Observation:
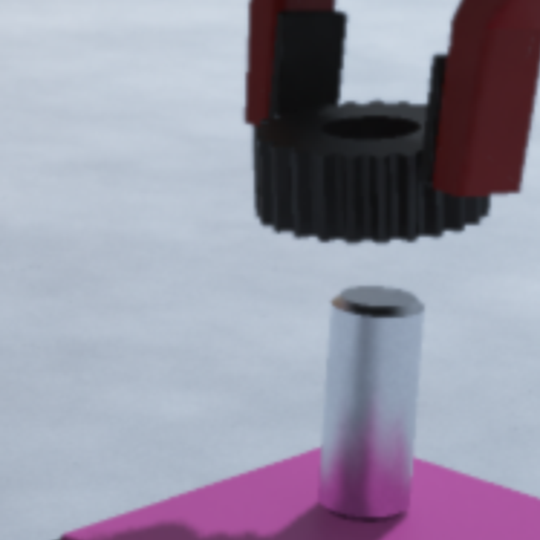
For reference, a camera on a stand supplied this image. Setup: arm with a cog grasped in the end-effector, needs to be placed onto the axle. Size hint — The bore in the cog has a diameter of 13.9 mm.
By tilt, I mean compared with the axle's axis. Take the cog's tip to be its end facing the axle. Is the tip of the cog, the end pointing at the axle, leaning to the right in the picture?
Yes
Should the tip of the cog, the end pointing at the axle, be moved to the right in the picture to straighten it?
No
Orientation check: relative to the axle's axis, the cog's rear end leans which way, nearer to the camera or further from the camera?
Nearer
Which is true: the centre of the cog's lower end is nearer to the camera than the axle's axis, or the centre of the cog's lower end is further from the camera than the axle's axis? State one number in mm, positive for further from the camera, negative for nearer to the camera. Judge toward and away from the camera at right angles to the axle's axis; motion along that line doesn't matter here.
-1
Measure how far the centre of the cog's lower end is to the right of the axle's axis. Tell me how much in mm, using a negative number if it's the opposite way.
-2
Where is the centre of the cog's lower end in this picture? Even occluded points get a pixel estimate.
x=373, y=210
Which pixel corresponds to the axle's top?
x=378, y=296
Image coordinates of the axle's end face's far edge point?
x=379, y=286
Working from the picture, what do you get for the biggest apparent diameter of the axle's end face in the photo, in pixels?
77 px
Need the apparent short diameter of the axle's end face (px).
20 px
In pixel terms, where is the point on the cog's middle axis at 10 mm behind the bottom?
x=371, y=141
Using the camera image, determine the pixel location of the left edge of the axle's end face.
x=340, y=293
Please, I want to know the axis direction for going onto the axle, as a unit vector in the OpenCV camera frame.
[-0.08, 0.97, 0.22]
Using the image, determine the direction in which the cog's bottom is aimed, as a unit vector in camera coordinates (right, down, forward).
[0.01, 0.96, 0.27]
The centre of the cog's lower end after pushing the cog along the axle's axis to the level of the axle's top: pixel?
x=367, y=297
